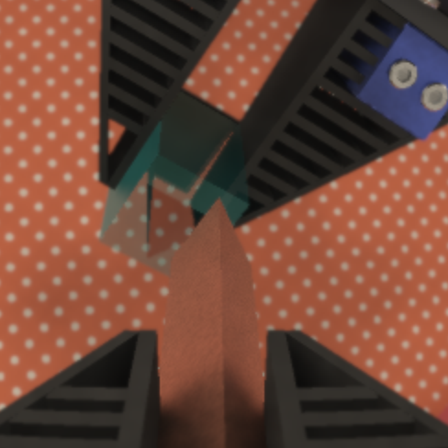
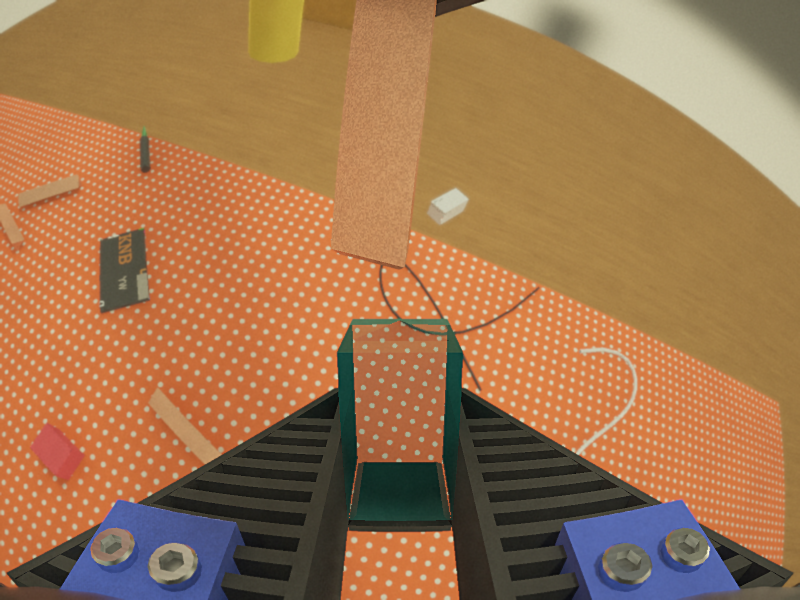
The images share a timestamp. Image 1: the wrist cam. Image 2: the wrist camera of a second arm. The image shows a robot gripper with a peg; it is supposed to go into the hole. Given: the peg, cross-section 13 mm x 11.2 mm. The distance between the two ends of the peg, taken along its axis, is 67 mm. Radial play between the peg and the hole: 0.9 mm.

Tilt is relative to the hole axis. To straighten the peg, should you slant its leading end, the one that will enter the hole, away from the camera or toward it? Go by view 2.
toward
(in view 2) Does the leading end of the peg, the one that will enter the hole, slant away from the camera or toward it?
away
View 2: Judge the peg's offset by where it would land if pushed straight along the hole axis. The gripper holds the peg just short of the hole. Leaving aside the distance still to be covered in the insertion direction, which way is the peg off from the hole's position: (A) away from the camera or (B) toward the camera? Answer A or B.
B
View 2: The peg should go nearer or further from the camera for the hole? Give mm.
Further, 8.5 mm.
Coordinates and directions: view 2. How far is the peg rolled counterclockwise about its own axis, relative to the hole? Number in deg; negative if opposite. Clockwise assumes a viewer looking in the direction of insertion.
-33
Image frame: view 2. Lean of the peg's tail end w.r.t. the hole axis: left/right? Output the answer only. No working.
right
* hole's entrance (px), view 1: [172, 223]
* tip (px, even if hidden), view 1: [214, 239]
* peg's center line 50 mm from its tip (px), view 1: [215, 444]
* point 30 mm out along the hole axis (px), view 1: [168, 334]
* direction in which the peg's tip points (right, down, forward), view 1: [-0.02, -0.36, 0.93]
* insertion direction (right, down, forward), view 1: [-0.04, -0.51, 0.86]
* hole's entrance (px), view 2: [399, 333]
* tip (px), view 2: [380, 258]
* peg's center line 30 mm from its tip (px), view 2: [402, 52]
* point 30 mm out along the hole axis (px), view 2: [399, 154]
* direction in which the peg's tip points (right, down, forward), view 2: [-0.11, 0.94, 0.31]
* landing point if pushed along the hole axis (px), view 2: [381, 348]
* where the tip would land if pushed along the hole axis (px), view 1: [212, 195]
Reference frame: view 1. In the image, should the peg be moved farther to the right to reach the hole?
No
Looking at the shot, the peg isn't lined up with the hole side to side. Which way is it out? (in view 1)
Right
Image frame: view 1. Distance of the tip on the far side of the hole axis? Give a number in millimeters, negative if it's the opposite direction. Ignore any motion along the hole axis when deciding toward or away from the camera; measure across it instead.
-5.8
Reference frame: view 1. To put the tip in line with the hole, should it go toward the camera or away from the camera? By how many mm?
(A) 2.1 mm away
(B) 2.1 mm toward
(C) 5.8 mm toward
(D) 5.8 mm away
D
